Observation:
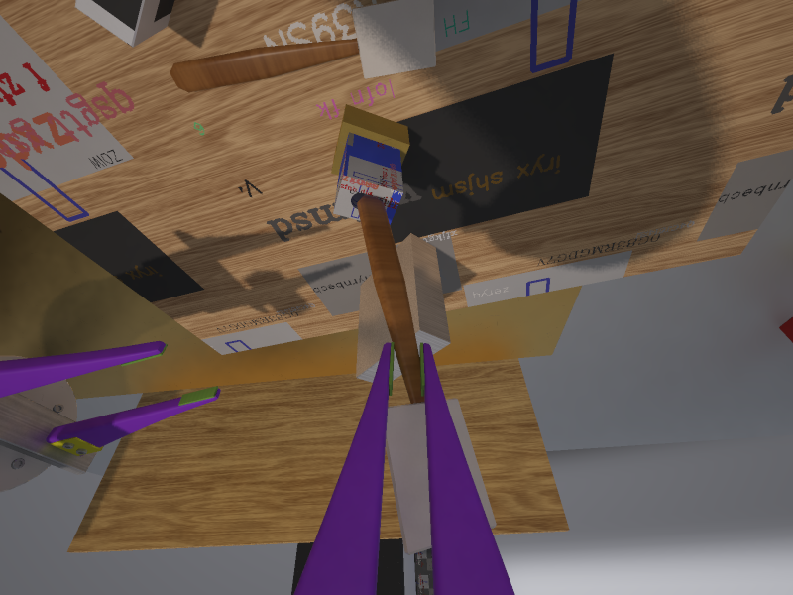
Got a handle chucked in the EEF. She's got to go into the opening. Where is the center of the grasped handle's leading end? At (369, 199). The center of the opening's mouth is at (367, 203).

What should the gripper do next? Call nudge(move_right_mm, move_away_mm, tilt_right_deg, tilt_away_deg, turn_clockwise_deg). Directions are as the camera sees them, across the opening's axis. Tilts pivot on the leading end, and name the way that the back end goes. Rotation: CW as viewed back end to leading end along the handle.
nudge(-0.8, 3.2, -11, -8, 0)

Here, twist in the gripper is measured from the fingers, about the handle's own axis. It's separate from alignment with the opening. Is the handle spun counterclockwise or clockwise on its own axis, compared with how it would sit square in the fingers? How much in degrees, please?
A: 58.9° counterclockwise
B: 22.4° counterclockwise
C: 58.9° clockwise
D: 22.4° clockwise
D
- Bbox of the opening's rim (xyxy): [350, 193, 383, 213]
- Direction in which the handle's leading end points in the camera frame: [-0.21, -0.84, 0.50]
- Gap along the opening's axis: 1 mm
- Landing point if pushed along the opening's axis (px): (369, 198)
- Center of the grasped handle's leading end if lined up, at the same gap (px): (367, 204)
